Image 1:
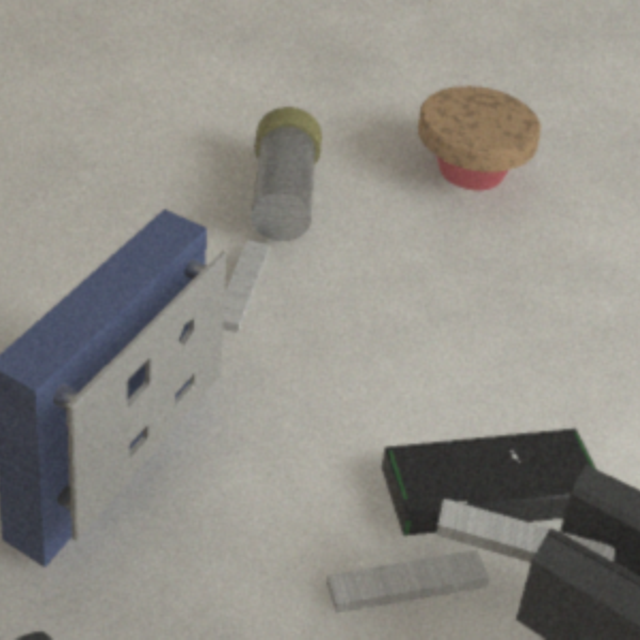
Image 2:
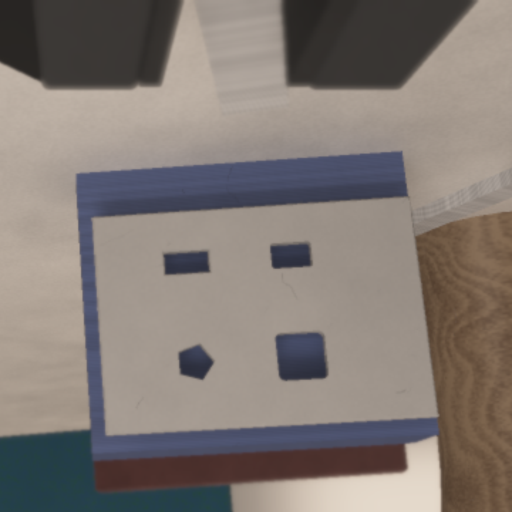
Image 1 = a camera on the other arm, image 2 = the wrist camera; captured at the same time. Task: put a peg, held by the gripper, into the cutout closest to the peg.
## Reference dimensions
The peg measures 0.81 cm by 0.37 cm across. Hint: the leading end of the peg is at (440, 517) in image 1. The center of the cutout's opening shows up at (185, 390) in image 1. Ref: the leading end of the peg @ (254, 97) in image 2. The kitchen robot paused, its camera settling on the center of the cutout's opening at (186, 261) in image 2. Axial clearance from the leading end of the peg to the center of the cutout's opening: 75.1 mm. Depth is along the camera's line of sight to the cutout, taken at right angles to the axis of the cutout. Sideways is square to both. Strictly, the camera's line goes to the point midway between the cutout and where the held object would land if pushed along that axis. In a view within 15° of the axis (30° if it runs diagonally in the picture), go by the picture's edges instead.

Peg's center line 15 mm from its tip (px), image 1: (502, 535)
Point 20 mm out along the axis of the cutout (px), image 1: (247, 423)
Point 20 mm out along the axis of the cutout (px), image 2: (198, 227)
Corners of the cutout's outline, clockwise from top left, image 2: (163, 251), (208, 249), (210, 271), (165, 274)
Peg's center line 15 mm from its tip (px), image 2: (245, 37)
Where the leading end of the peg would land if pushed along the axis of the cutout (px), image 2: (189, 275)
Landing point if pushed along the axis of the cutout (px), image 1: (184, 382)
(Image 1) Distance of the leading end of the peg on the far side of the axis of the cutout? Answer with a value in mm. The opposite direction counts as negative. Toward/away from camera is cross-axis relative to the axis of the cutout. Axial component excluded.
-3
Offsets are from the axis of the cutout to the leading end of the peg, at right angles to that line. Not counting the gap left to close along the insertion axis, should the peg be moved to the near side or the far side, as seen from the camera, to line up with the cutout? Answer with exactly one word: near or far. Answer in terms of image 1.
far
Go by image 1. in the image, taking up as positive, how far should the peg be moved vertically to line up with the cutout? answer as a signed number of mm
-2 mm
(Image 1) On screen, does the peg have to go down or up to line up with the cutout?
Down
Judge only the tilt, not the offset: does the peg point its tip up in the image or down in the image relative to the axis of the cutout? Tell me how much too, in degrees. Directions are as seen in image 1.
12° down
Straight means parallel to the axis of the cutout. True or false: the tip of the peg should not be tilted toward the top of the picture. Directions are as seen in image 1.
False
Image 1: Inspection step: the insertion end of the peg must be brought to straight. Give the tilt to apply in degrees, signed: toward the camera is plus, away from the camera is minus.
-8°
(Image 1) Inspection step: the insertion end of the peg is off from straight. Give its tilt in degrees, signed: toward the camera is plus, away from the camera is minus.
8°
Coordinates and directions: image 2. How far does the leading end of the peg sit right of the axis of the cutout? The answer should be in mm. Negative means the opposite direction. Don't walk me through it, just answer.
2
